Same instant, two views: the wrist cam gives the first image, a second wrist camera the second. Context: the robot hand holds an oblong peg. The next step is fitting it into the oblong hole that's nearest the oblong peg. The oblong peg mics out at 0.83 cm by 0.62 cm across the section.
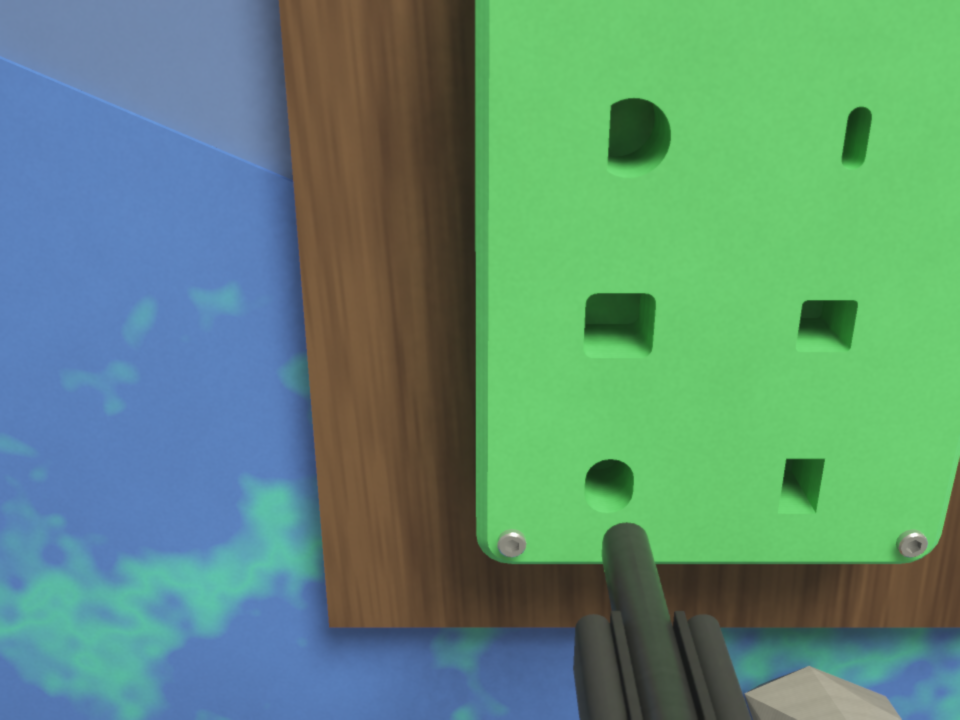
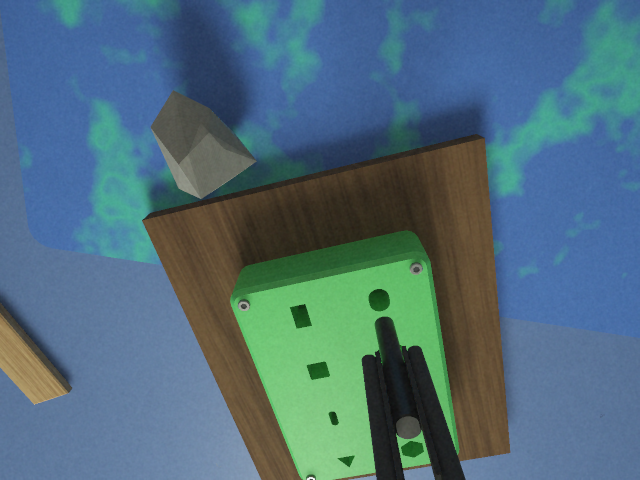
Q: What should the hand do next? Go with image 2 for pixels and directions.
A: It's lined up and straight, so guide it straight in.
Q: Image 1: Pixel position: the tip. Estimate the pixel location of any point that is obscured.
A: (624, 546)
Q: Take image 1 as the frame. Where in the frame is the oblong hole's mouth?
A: (609, 486)
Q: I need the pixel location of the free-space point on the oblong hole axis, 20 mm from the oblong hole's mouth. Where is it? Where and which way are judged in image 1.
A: (627, 566)
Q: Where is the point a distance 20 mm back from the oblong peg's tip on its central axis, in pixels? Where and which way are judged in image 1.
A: (647, 646)
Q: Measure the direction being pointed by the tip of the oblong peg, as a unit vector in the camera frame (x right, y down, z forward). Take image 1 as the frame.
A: [0.00, -0.41, 0.91]
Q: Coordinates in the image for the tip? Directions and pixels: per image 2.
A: (384, 326)
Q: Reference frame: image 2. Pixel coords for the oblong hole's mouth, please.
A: (379, 300)
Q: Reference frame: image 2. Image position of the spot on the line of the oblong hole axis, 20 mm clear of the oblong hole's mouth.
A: (387, 335)
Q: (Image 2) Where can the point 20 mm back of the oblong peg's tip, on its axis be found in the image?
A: (394, 369)
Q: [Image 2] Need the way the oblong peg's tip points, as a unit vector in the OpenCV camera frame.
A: [0.00, -0.42, 0.91]
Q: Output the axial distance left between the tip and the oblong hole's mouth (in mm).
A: 15.3 mm
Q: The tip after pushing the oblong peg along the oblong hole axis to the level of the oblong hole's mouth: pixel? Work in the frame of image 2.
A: (378, 300)
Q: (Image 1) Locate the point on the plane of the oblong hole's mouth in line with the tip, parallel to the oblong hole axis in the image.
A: (610, 486)
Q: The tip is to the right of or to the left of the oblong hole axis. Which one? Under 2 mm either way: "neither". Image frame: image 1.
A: neither
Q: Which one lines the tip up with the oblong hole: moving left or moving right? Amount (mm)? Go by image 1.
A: Left, 0.2 mm
